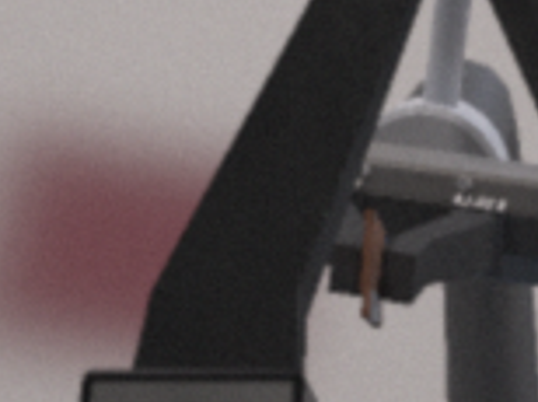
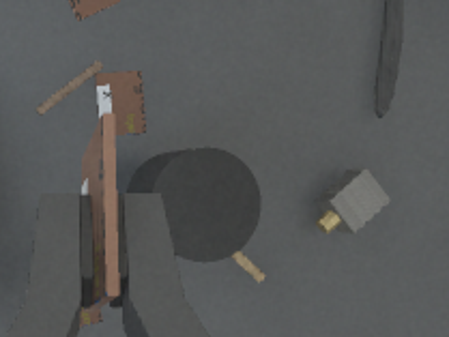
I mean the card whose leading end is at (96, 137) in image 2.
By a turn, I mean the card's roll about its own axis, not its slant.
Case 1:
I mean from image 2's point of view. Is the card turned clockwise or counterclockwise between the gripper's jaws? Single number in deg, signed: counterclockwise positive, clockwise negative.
-6.4

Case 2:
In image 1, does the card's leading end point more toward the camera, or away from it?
toward
